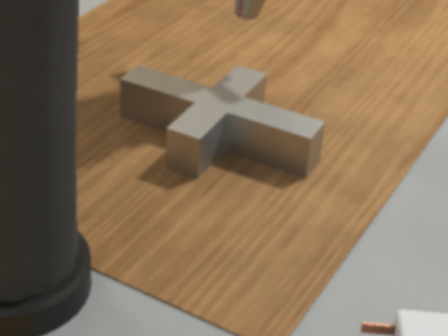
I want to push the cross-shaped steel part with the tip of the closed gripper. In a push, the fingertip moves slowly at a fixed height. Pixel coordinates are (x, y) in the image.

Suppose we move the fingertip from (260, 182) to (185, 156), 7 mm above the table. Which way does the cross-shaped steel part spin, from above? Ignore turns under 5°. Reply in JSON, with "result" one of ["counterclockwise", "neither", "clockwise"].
{"result": "clockwise"}
